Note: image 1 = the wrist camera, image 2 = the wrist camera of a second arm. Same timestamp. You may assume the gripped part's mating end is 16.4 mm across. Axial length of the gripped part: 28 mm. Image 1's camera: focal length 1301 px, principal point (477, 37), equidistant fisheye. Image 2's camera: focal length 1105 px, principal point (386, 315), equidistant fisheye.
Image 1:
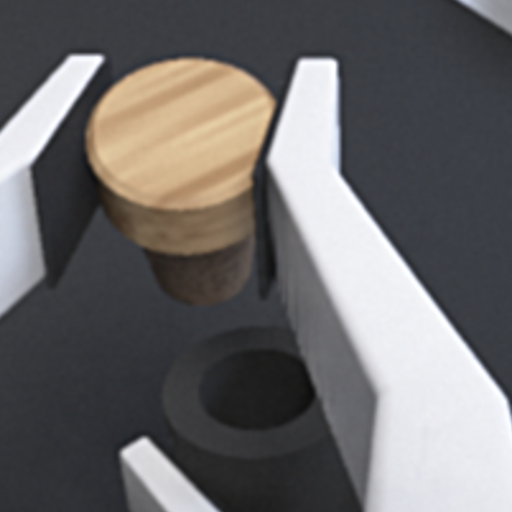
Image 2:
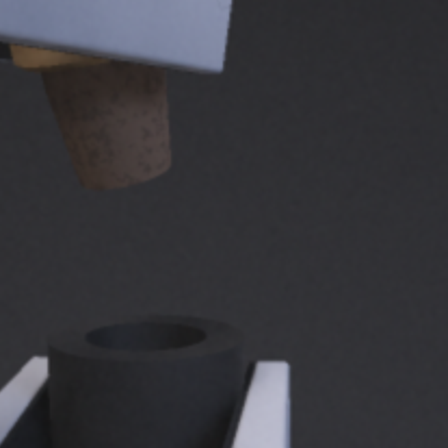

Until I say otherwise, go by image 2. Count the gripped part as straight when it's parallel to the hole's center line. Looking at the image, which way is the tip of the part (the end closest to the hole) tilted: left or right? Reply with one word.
right

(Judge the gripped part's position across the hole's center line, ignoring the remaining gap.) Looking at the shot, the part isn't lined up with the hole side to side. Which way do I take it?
Right

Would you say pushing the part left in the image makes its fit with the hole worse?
Yes

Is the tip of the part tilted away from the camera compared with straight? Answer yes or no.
yes

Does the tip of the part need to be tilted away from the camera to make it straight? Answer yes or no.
no

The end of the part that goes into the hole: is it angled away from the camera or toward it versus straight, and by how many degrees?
Away from the camera, 11.6°

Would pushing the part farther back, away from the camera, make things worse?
Yes
